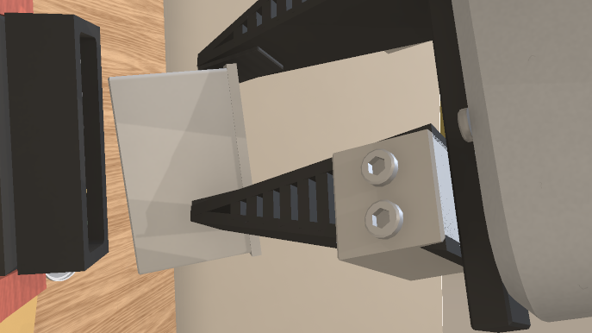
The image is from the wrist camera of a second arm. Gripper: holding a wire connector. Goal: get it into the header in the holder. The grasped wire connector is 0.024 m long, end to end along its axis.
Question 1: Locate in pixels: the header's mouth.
(92,142)
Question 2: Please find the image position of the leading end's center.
(124,176)
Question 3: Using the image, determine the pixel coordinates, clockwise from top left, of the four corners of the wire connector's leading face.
(107,76), (110,79), (139,265), (138,276)
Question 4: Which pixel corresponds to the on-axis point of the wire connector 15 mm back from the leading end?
(202,165)
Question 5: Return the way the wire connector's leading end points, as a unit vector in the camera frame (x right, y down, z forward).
[-0.91, 0.14, -0.39]
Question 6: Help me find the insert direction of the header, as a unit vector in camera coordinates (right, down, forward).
[-0.98, 0.02, -0.21]
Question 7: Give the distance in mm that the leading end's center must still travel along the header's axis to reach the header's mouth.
4 mm
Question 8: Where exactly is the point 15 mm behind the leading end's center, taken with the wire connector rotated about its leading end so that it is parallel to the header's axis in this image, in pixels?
(203,174)
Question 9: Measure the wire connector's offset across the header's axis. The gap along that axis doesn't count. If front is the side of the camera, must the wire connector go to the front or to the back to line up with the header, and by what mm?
To the front, 7 mm.
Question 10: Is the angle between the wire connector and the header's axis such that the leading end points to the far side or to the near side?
near side
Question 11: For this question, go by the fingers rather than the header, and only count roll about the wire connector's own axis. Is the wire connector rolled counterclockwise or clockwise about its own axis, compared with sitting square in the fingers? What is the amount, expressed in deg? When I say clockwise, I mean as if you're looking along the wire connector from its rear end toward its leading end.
counterclockwise, 26 degrees
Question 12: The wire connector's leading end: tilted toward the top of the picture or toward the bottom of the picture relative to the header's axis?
down
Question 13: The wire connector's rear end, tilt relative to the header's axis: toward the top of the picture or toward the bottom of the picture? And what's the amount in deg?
up, 7 degrees
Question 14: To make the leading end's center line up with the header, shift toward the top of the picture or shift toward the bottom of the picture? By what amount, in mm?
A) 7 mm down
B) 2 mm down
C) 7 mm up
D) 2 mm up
C
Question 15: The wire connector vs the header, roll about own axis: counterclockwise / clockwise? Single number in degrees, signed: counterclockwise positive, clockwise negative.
0
